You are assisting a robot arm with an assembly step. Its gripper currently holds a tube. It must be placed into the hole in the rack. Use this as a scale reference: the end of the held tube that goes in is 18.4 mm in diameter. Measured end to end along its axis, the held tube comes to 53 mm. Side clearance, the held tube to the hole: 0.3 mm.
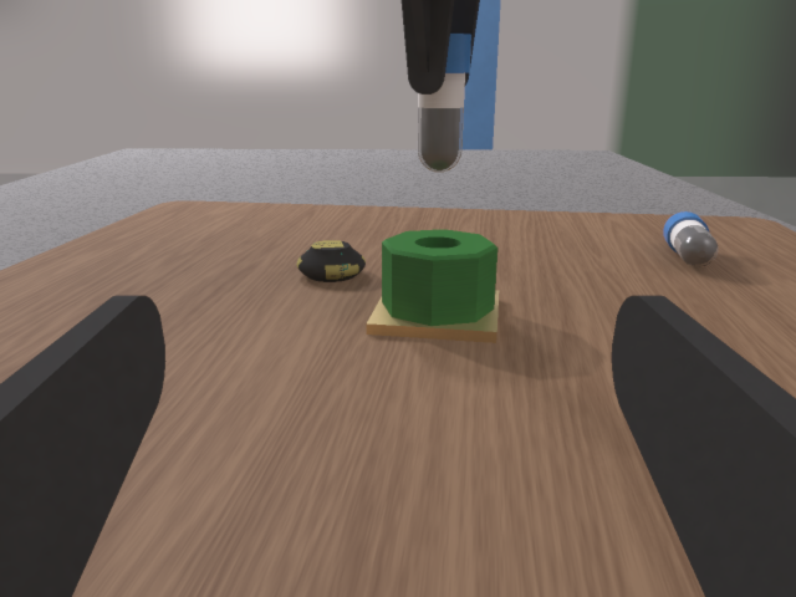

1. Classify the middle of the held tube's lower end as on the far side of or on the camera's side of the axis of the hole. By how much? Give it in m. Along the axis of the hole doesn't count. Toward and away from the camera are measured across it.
Far side, 0.015 m

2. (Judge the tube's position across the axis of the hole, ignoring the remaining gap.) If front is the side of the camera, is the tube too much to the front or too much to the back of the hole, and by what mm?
Too much to the back, 15 mm.

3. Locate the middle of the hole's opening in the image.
(437, 242)

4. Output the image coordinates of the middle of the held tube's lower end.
(439, 171)

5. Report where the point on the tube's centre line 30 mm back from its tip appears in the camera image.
(441, 96)

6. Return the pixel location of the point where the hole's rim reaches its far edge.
(438, 236)

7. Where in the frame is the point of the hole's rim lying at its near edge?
(437, 248)

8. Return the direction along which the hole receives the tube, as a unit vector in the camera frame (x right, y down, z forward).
[0.00, 0.94, 0.34]

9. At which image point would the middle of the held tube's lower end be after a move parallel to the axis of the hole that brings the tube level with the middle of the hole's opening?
(437, 233)

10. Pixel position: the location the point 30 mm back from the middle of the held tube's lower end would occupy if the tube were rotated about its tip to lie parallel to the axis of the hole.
(441, 96)
